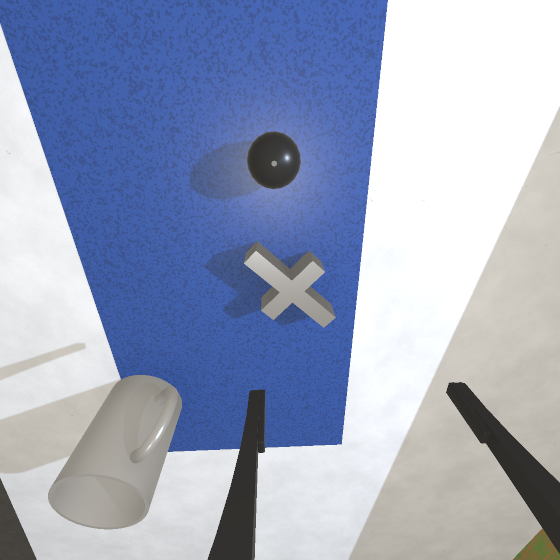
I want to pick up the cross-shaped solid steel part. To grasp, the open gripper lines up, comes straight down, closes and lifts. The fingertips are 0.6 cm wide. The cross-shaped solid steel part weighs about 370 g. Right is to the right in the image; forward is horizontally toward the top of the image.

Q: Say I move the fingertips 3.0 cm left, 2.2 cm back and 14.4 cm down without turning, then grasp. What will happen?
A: It's held firmly, and lifts cleanly.

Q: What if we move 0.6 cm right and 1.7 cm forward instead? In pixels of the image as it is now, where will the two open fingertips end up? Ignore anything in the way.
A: (279, 361) and (471, 353)

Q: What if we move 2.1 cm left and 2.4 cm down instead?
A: (221, 355) and (376, 350)
